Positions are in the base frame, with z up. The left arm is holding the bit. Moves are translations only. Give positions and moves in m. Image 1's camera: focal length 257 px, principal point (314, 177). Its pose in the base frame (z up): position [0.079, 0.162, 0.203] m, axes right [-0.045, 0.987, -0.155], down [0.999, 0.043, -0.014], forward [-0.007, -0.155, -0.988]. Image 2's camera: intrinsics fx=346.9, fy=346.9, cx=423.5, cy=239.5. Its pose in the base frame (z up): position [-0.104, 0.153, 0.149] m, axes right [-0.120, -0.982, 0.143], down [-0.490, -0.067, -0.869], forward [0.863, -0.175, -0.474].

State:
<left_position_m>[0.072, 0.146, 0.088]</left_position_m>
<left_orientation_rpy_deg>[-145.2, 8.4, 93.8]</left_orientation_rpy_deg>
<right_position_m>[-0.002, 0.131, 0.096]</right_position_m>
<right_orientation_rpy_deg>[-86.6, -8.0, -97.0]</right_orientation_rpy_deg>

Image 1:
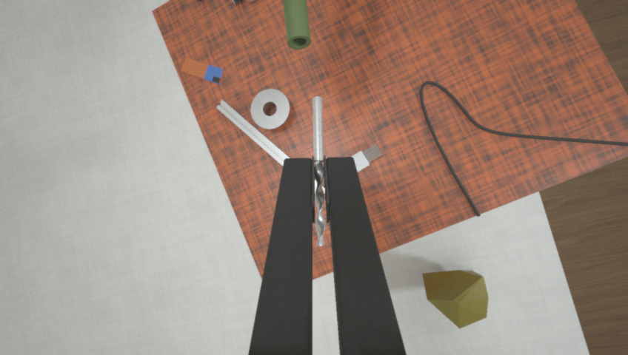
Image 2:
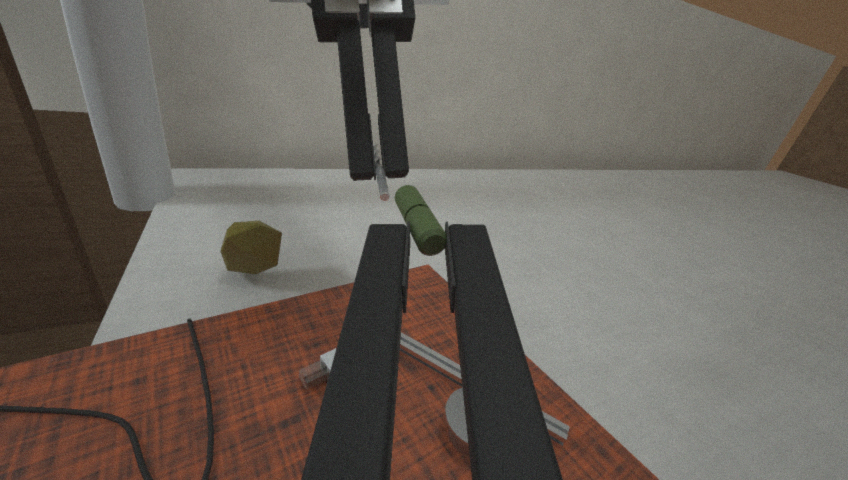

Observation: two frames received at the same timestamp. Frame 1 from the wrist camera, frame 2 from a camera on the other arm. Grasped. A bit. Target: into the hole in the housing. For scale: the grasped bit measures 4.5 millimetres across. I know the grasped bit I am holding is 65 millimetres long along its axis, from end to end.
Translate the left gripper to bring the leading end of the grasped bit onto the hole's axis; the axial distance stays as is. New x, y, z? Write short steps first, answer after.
Now at [0.072, 0.146, 0.088]
Move by [0.000, -0.004, 0.010]
x: 0.072 + 0.000 = 0.072
y: 0.146 - 0.004 = 0.142
z: 0.088 + 0.010 = 0.098
So: [0.072, 0.142, 0.098]
